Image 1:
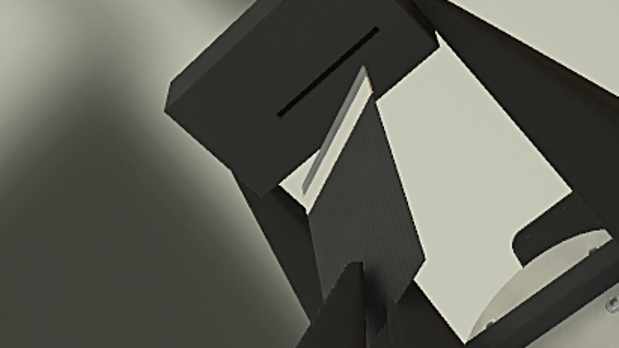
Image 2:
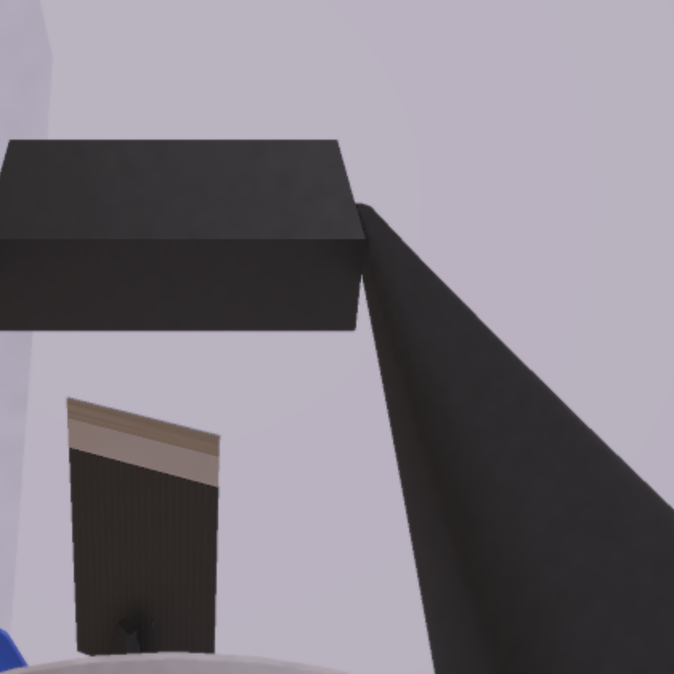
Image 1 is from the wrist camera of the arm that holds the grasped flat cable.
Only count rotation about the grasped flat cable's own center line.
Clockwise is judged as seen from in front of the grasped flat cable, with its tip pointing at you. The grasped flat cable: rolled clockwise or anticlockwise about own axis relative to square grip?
anticlockwise
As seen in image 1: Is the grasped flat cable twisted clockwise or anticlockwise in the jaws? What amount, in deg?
clockwise, 29°
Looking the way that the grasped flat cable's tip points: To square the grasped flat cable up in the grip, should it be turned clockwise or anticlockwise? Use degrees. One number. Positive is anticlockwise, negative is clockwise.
29
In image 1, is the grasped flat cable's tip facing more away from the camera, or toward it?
away
